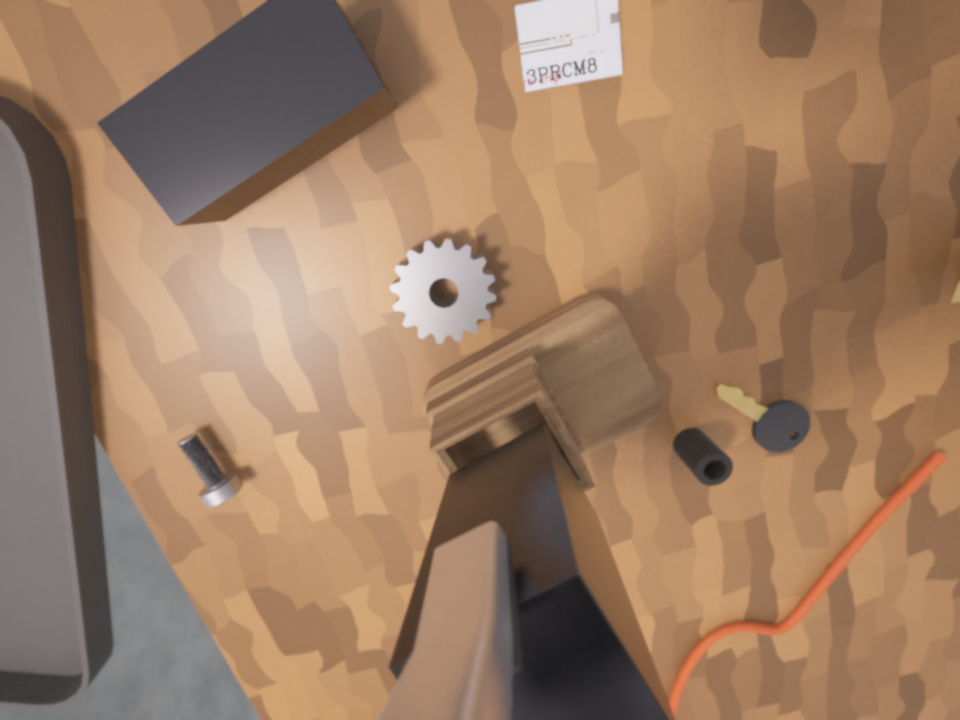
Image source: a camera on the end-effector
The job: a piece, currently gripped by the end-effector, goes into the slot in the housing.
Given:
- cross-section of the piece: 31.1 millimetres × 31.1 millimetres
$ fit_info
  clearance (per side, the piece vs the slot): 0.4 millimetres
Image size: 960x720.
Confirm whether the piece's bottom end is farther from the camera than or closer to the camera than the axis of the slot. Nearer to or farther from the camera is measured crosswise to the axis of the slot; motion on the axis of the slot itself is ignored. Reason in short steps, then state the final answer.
Tip at x=522, y=493, slot at x=514, y=468
Gap along the axis ≈ 12.1 mm
Pushed straight in, it lands at x=518, y=471
Its miss has a component of 3.5 px farther from the camera
Scale that way ≈ 2.78 px/mm
Offset = 3.5 / 2.78 = 1.3 mm
Final answer: Farther
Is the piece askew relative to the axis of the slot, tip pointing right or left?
Right
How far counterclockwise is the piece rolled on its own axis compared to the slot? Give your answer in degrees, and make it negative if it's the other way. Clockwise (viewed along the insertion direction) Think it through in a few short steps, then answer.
Across its tip, its midline runs from x=476, y=518 to x=569, y=468
Matched to the slot, that would run from x=476, y=516 to x=570, y=469
So it's rolled about 1° counterclockwise
Final answer: 1
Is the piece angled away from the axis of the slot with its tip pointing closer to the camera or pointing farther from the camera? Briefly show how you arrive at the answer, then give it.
If it were straight, the piece would be seen about 35° from end-on
It's seen about 24° from end-on
Its back end leans 35 - 24 = 11° closer to the camera, so its tip points farther from the camera
Final answer: Farther
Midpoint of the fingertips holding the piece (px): x=530, y=625
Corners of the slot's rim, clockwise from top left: x=443, y=452, x=535, y=403, x=582, y=483, x=494, y=527
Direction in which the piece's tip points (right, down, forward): [0.06, -0.15, 0.99]
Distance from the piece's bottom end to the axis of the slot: 1.6 mm
